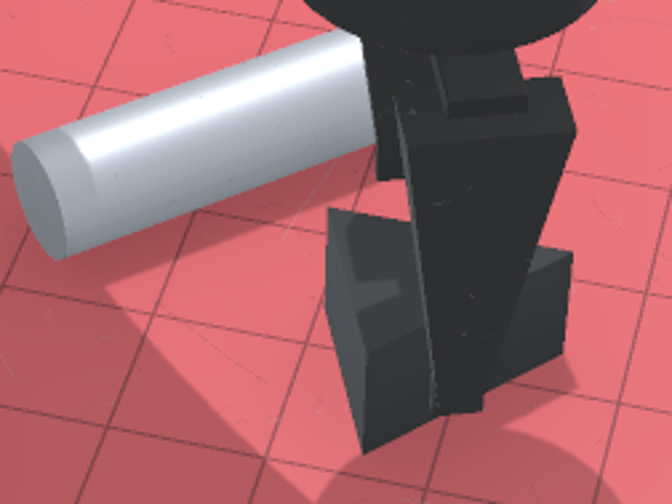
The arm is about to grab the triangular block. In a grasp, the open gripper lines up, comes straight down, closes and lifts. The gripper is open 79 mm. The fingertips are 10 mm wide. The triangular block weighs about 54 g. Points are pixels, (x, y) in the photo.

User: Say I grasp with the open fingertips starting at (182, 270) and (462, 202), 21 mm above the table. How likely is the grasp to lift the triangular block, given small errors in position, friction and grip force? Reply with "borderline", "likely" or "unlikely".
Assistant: borderline
